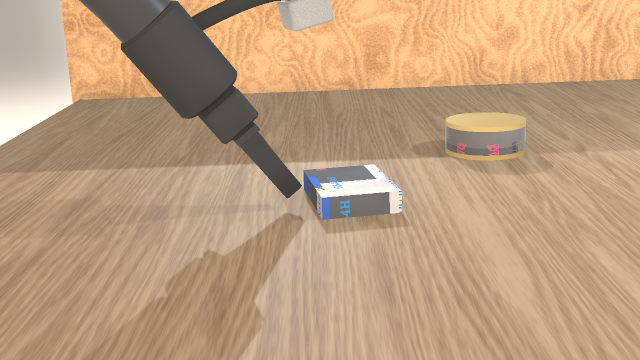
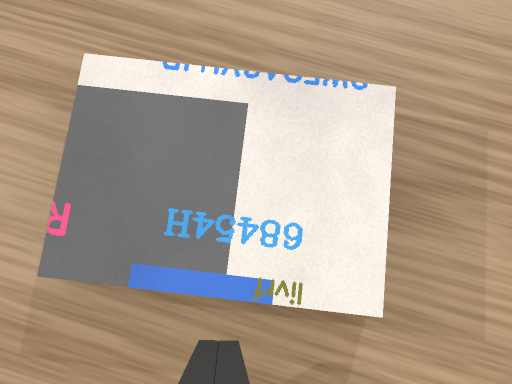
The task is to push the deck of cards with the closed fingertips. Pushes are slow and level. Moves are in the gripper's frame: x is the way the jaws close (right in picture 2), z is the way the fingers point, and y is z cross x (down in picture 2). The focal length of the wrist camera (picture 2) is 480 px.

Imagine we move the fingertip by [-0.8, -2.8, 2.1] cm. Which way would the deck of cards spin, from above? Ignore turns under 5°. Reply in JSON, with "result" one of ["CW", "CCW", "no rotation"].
{"result": "CW"}

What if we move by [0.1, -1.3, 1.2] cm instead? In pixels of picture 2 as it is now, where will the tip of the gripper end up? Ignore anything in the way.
[226, 297]
